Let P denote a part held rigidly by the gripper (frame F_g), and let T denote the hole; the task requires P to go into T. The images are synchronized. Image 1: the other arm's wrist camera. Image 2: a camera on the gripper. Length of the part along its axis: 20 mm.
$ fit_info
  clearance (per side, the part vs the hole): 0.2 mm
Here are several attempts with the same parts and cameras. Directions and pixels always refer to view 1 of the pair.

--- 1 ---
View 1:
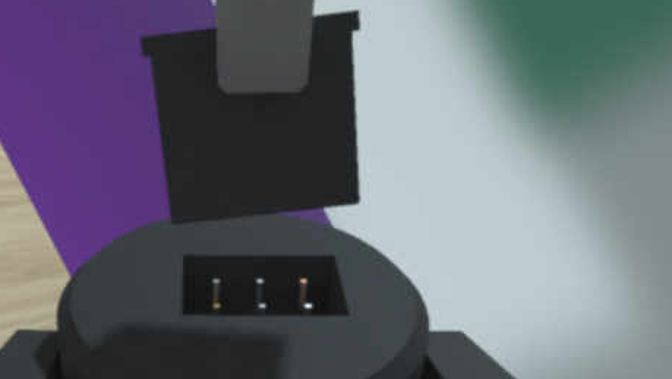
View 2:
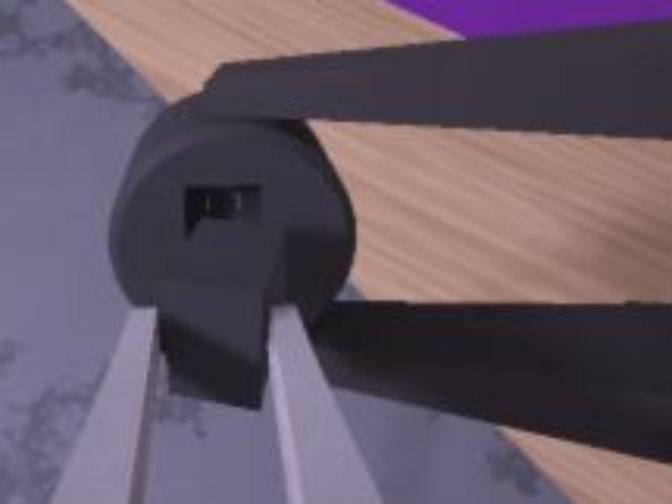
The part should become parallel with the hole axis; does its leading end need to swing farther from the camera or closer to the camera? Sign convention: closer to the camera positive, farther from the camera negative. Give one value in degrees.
-16

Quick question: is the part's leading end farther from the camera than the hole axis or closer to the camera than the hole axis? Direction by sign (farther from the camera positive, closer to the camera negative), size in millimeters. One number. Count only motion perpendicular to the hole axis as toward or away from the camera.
-3.3

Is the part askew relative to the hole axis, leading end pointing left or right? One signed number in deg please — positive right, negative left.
8

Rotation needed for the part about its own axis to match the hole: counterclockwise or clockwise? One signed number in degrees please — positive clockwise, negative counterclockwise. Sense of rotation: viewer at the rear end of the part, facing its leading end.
0

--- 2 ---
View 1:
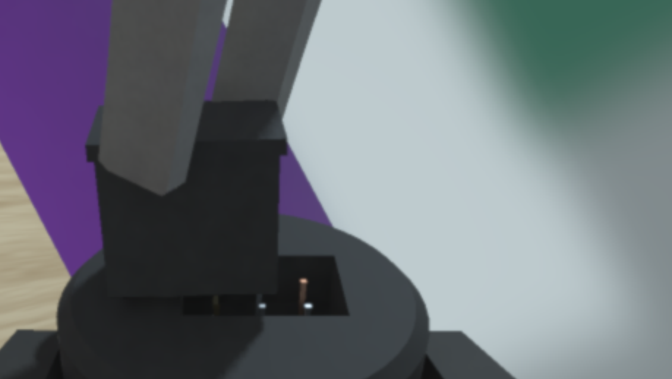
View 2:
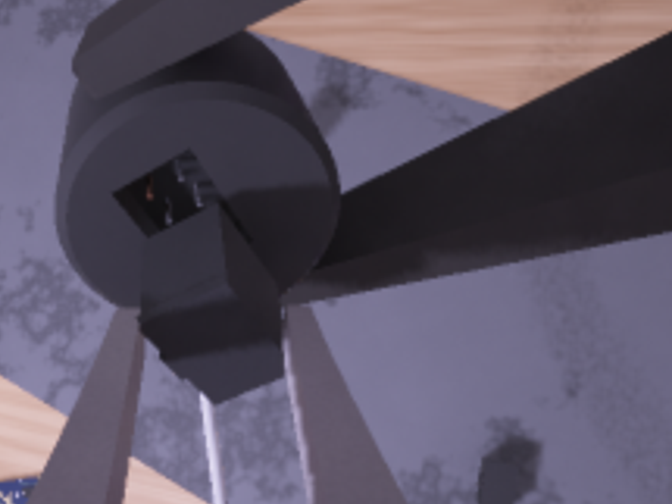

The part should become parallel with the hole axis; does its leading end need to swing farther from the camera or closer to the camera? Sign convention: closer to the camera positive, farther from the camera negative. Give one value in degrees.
-4

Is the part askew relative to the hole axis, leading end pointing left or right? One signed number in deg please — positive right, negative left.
2

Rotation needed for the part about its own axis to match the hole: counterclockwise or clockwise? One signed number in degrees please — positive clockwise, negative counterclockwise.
1

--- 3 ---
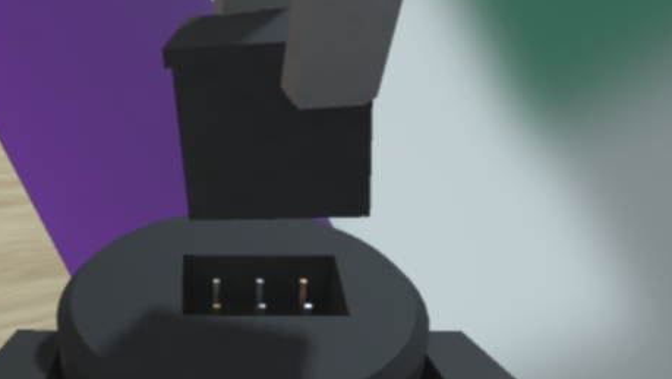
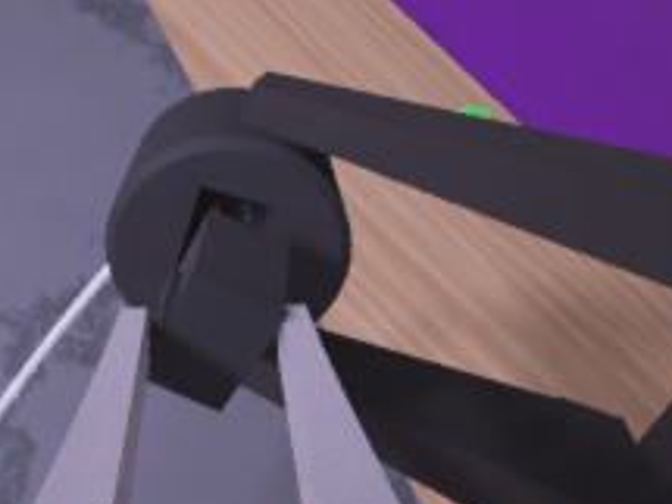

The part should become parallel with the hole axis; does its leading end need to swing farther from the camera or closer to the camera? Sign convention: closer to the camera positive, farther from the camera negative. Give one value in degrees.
-3

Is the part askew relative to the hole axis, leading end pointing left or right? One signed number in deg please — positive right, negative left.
6

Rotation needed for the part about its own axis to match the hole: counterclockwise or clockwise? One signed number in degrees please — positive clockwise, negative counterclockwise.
-9

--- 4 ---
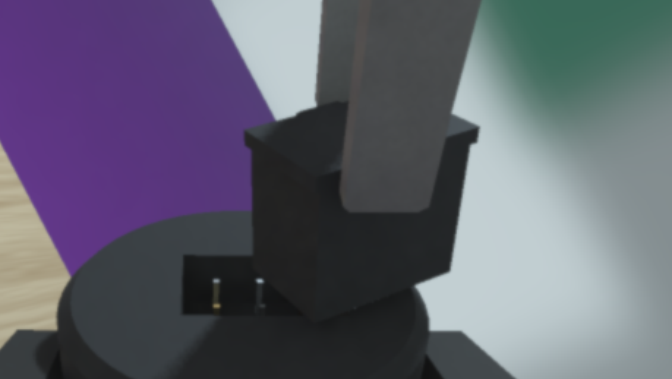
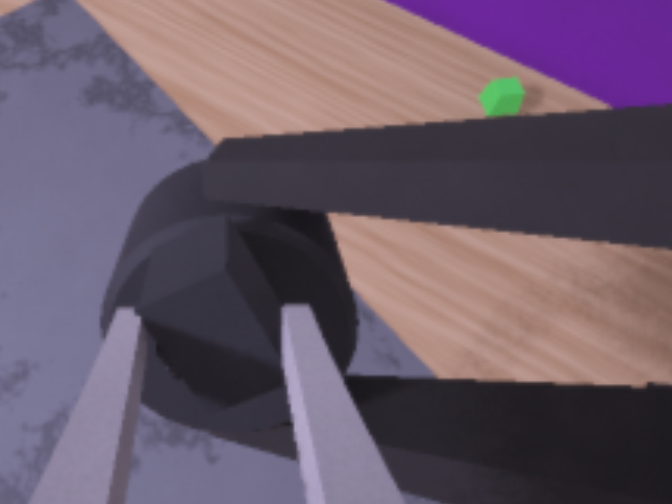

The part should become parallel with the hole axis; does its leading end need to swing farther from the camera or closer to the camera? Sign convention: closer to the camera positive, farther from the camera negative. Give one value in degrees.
1

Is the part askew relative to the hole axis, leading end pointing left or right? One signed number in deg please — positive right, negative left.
3

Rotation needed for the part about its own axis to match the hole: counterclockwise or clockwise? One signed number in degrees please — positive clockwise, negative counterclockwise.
28

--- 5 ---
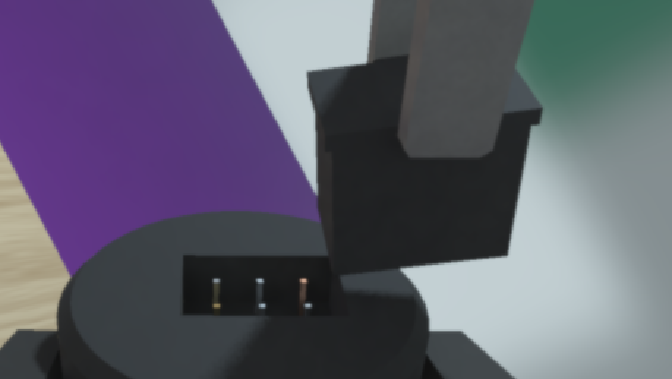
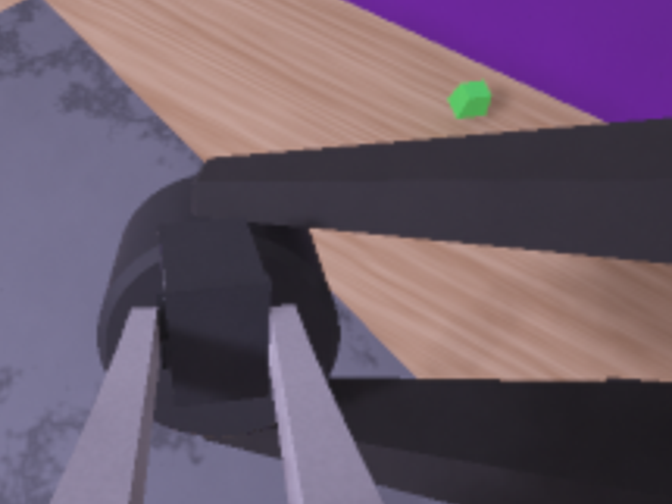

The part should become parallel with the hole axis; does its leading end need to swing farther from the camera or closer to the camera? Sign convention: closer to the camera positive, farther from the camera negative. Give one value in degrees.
9

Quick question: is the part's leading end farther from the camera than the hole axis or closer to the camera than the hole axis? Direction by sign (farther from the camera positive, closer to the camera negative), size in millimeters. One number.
4.3

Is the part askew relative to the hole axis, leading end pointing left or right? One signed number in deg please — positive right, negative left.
6

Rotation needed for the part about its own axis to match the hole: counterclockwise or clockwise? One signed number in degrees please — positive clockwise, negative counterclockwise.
1

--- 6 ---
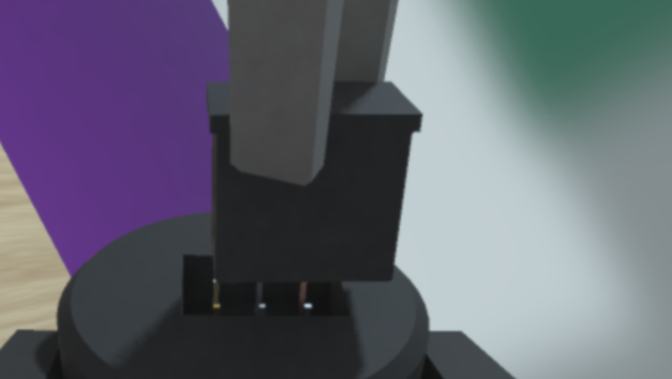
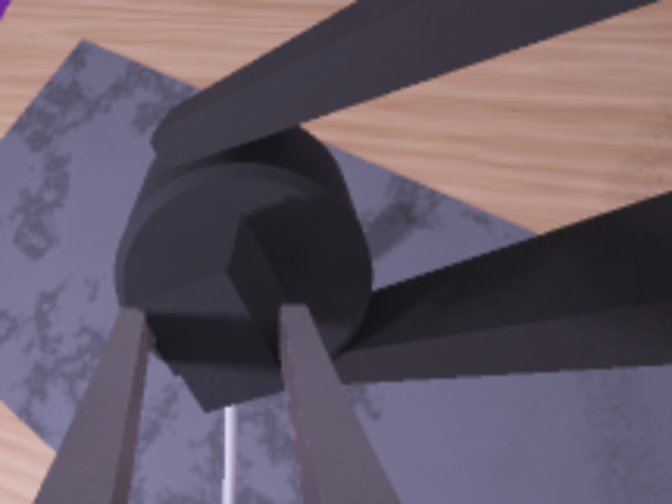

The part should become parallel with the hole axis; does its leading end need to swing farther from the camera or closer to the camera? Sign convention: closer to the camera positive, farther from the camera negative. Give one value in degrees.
-6

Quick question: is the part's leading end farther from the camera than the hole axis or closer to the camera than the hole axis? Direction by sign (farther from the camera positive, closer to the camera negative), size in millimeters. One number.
-2.2

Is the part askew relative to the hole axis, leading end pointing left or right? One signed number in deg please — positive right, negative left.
1

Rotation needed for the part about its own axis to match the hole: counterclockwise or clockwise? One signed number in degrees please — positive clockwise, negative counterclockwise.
1
